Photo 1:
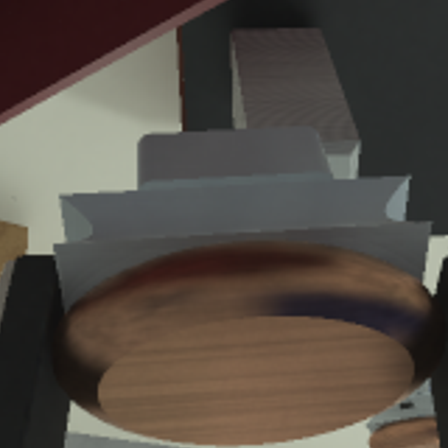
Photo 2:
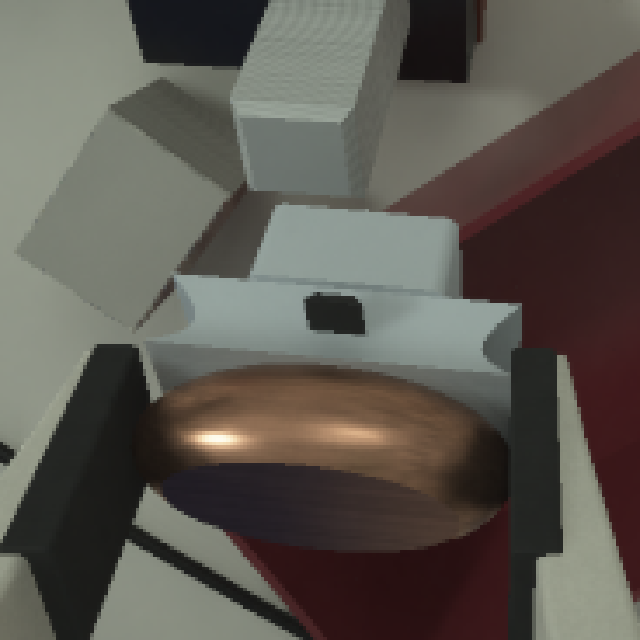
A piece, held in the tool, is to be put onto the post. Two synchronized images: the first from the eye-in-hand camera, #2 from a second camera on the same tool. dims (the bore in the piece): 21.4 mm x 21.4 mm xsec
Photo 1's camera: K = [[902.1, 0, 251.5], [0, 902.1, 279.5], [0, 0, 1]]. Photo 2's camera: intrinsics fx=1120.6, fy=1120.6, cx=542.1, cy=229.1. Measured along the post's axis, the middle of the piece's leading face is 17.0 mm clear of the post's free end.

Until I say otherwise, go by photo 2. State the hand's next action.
Move the piece 17.5 mm left and 4.3 mm to the near side. Then slide it straight on.
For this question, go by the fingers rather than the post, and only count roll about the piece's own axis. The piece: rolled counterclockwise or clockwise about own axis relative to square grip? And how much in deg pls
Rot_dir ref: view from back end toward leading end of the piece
0°
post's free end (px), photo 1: (304, 195)
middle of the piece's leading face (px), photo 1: (229, 206)
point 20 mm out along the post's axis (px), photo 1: (318, 255)
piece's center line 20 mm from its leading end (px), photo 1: (240, 275)
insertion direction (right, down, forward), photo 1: [-0.08, -0.61, 0.79]
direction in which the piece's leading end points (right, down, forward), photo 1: [-0.11, -0.60, 0.79]
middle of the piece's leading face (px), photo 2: (373, 272)
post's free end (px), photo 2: (297, 157)
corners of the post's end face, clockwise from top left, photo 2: (239, 116), (341, 122), (350, 196), (255, 190)
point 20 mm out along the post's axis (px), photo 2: (269, 240)
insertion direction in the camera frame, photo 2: [0.07, -0.71, 0.70]
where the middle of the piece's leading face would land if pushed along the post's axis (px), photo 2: (389, 202)
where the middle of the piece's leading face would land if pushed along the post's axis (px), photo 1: (224, 157)
